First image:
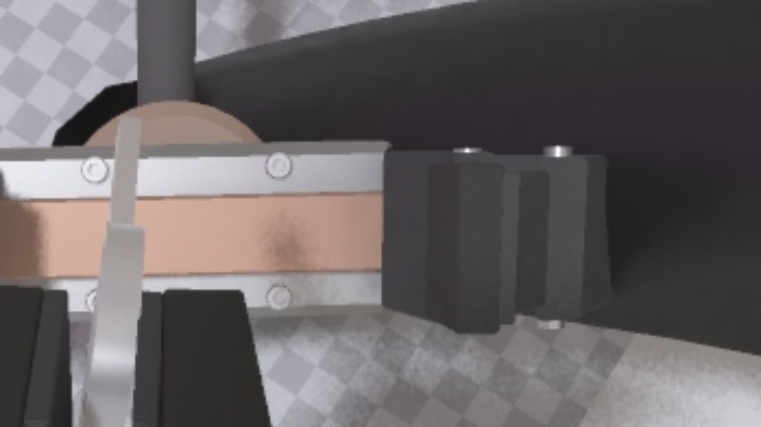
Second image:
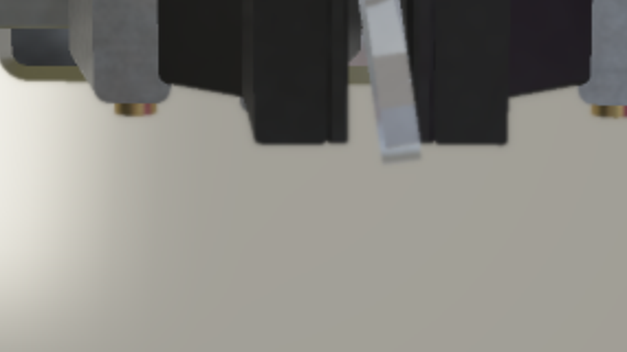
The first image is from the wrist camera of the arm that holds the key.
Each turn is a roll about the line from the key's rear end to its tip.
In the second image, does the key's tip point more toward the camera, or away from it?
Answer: toward

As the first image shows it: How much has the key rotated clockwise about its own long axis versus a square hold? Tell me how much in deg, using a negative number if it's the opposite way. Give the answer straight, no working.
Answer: 8.3

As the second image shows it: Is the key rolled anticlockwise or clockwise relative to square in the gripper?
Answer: anticlockwise

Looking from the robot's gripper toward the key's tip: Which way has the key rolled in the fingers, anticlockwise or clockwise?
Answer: clockwise
